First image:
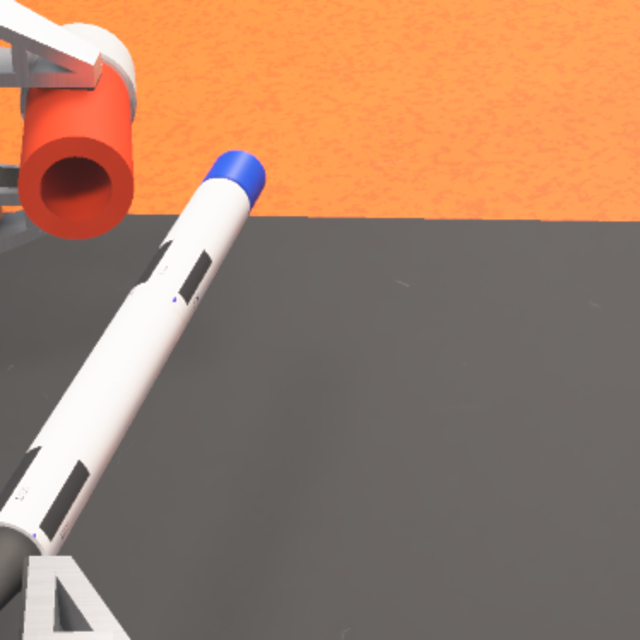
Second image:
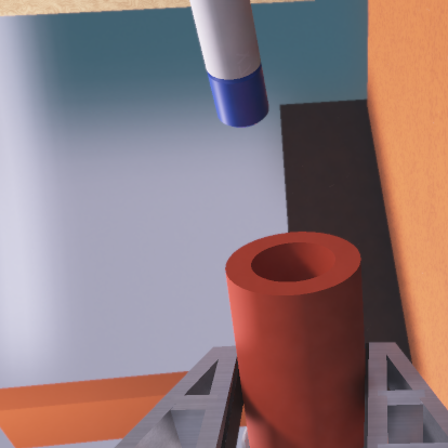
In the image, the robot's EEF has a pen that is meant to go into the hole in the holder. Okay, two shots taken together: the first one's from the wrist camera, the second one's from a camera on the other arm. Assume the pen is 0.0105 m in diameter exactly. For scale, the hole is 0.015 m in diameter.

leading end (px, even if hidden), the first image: (240, 173)
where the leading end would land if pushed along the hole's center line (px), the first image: (232, 131)
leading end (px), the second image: (244, 114)
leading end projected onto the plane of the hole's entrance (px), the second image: (253, 192)
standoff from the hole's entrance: 17.2 mm
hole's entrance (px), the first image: (76, 189)

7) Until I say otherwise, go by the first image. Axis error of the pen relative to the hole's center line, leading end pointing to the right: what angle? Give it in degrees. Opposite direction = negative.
21
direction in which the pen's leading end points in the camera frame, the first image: [0.36, -0.59, 0.72]
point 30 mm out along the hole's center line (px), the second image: (278, 96)

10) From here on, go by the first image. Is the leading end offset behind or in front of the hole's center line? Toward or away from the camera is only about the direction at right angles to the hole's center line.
in front

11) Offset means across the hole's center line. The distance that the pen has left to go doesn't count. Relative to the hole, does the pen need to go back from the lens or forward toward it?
Back from the lens, 9.8 mm.
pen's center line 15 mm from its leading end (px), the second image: (231, 51)

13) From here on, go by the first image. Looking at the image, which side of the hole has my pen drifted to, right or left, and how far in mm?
Right, 32.5 mm

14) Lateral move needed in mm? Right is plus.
-32.5 mm
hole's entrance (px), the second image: (293, 261)
